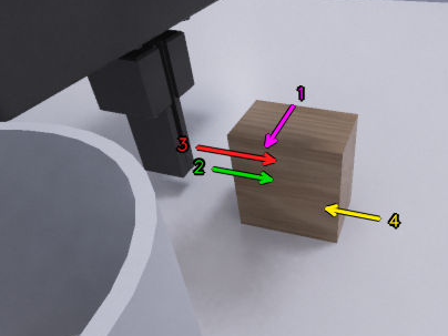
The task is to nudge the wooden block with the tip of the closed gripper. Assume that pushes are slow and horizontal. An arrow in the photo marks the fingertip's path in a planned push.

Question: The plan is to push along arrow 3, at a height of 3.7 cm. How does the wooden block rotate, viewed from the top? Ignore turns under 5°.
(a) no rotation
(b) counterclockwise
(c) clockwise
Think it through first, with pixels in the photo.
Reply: The push goes from (198, 147) to (273, 160).
In the photo, it goes mostly right.
The center of mass is at (296, 171). Projected to the push's height, it's at (296, 149).
The push's line passes below the center of mass.
Pushing right, below the center of mass, turns it counterclockwise.
Answer: b
